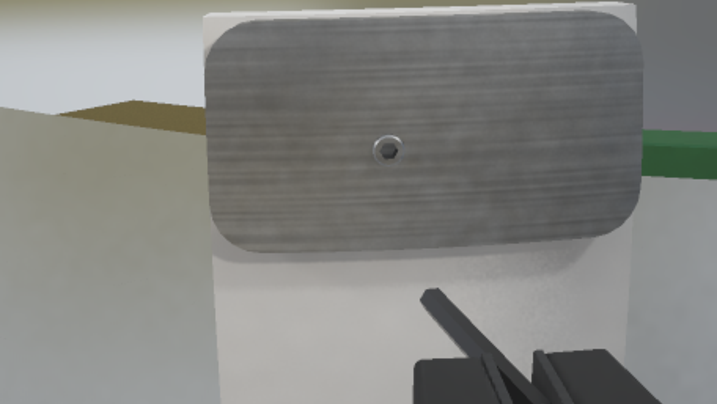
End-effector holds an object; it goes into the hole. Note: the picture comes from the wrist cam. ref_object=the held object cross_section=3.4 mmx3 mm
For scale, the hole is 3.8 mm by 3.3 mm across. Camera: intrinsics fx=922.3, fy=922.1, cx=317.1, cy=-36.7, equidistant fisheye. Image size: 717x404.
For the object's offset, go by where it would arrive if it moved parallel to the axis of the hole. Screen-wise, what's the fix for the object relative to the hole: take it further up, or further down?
Take it further up on the screen.
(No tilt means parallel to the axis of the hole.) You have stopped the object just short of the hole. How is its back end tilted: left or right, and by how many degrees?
Right, 11.6°
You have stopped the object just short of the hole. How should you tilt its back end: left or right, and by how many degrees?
Left, 11.6°
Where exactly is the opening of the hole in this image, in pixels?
(388, 151)
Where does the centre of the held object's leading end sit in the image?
(431, 298)
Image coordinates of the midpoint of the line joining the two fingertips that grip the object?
(510, 372)
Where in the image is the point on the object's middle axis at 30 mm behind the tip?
(523, 397)
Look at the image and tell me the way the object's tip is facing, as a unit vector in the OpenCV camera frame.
[-0.20, -0.01, 0.98]
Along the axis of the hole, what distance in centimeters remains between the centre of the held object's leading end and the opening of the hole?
Hard to tell when looking along the axis: probably 6.3 to 8.3 cm. A look from the side would help.
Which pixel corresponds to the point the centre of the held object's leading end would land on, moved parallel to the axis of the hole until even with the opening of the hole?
(391, 178)
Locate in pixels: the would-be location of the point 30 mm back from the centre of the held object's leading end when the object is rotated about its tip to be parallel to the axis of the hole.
(465, 402)
